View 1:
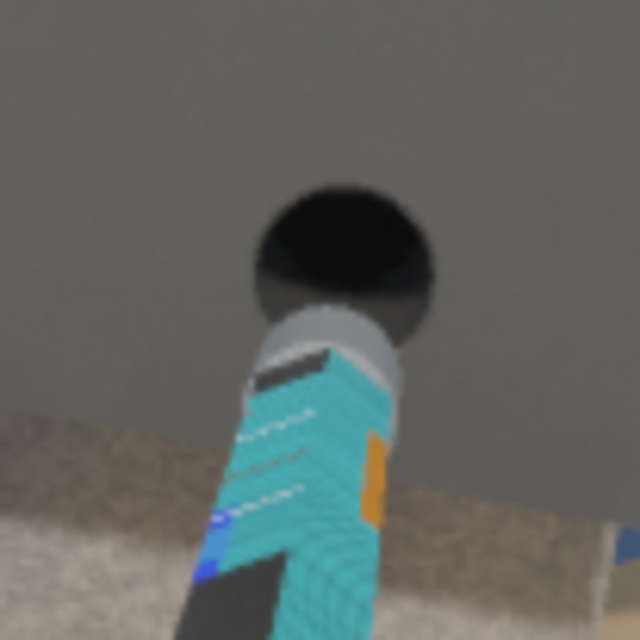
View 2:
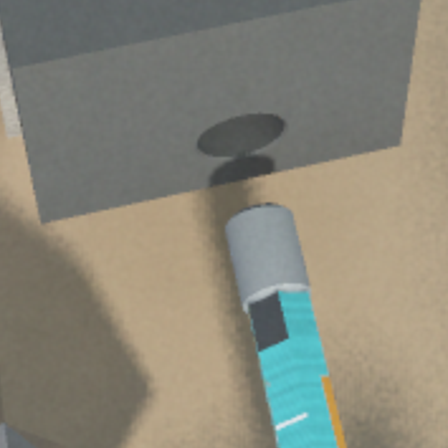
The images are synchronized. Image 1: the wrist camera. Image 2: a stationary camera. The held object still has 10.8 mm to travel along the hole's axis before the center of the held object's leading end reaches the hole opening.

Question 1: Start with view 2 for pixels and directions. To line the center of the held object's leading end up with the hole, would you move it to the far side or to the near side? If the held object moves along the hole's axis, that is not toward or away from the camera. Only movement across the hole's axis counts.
near side
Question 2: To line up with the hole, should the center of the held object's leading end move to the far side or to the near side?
near side
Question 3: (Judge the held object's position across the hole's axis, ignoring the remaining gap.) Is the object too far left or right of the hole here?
left
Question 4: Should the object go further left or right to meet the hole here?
right
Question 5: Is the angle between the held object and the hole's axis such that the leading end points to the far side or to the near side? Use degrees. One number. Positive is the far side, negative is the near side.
1
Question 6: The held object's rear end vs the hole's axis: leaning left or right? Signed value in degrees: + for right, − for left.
-1
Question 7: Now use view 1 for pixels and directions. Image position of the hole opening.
[344, 278]
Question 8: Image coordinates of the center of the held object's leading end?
[327, 375]
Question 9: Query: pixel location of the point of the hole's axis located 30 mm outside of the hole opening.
[336, 374]
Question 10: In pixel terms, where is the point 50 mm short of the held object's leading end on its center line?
[287, 578]
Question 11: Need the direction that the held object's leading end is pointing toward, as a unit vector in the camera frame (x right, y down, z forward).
[0.10, -0.05, 0.99]
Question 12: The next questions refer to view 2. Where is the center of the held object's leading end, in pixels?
[257, 216]
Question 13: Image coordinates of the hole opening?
[241, 137]
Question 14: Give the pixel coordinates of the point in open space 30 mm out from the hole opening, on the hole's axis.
[290, 322]
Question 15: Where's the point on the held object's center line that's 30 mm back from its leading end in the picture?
[302, 406]
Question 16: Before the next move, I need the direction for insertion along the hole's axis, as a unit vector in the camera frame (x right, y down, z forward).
[-0.27, -0.83, 0.50]
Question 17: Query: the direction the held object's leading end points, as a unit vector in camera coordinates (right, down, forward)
[-0.24, -0.82, 0.52]
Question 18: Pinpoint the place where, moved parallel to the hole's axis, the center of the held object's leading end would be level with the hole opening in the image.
[241, 152]
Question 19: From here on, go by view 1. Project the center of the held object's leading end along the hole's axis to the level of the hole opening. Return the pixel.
[331, 340]
